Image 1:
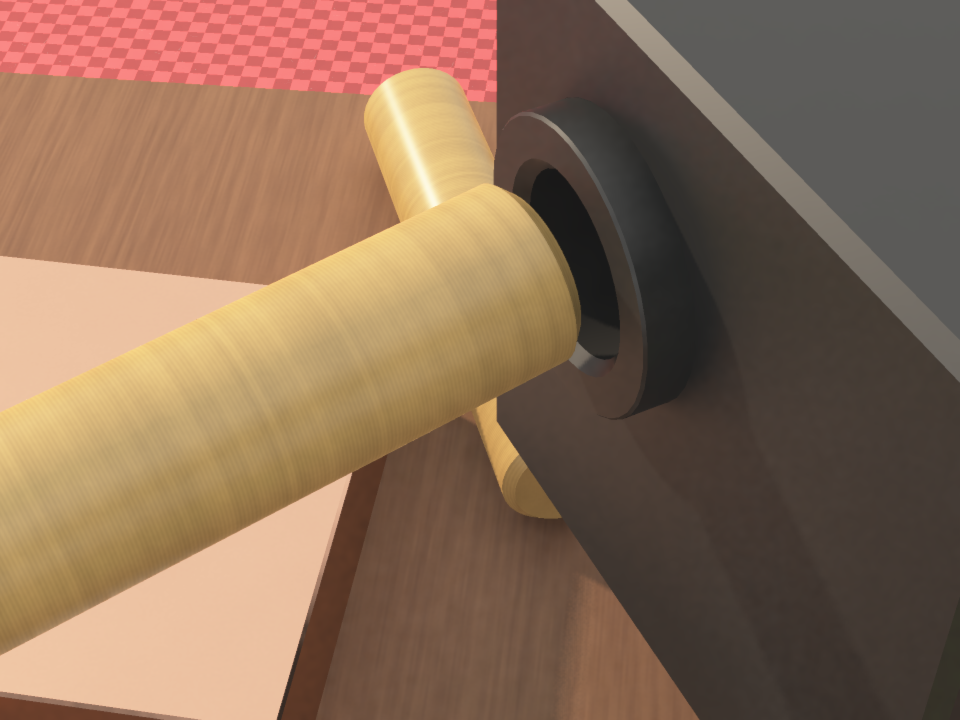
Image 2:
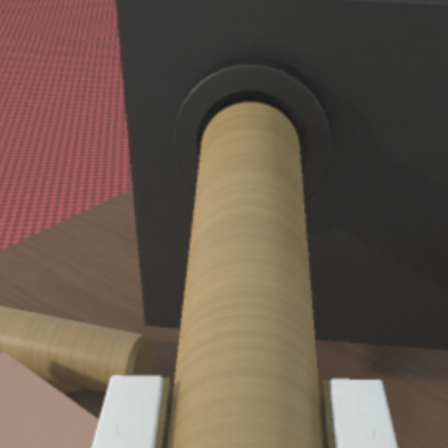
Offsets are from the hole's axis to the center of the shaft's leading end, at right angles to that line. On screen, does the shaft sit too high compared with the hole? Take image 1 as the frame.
Yes
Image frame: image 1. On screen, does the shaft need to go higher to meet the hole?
No
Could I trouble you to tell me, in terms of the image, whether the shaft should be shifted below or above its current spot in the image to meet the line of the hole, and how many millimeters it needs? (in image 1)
Below, 1.4 mm
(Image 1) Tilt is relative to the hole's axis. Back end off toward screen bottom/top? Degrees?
Toward screen bottom, 7°
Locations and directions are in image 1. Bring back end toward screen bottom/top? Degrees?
Toward screen top, 7°
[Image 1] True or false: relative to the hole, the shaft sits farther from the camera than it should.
False
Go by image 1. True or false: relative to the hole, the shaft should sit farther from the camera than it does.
True
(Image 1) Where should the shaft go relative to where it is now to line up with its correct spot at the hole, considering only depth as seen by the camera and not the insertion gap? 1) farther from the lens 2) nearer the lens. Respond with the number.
1
